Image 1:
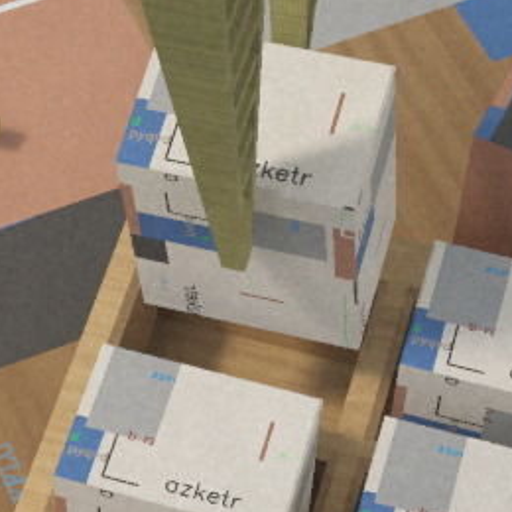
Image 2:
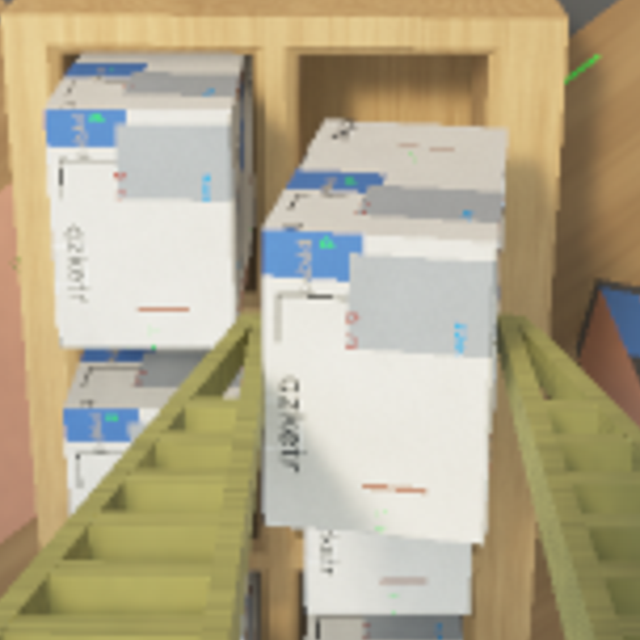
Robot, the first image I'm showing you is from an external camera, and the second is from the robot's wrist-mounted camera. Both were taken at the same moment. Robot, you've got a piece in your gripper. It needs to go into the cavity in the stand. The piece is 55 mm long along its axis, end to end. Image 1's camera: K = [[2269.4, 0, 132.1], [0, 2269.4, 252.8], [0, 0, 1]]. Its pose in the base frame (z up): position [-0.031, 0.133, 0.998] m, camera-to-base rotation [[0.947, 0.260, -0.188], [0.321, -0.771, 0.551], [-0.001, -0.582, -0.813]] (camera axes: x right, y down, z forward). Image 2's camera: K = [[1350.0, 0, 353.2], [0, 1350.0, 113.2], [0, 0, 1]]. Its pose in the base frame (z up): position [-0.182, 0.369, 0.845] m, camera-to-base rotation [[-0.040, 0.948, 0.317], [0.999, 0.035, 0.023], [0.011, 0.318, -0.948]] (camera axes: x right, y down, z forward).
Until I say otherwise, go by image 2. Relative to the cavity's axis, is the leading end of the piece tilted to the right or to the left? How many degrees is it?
8° right

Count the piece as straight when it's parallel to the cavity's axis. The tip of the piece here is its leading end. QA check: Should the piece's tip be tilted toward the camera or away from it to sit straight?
The tip should be tilted 5° toward the camera.

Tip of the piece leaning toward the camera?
No

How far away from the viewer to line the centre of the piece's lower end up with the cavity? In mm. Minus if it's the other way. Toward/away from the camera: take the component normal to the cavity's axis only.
-3.9

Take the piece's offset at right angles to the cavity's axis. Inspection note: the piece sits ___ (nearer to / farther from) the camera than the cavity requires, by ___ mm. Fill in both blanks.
Farther from, 3.9 mm
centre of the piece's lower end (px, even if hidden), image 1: x=270, y=260
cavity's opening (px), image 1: x=245, y=325
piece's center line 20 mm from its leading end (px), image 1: x=265, y=210
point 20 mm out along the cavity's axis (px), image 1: x=249, y=269
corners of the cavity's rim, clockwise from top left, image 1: x=158, y=232, x=378, y=287, x=337, y=424, x=108, y=365
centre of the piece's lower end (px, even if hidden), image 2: x=412, y=245
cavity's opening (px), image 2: x=390, y=182
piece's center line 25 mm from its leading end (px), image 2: x=398, y=302
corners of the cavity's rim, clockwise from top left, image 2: x=296, y=57, x=490, y=58, x=479, y=299, x=296, y=298
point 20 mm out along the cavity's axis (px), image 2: x=395, y=225
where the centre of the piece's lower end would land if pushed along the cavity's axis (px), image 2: x=407, y=200
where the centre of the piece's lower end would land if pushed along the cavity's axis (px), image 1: x=266, y=318

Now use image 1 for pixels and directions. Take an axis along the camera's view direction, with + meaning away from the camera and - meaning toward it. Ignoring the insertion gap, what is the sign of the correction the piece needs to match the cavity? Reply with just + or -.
-

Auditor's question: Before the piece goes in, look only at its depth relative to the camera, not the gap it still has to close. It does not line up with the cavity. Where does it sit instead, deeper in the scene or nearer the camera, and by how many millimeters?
Deeper in the scene, 2.3 mm
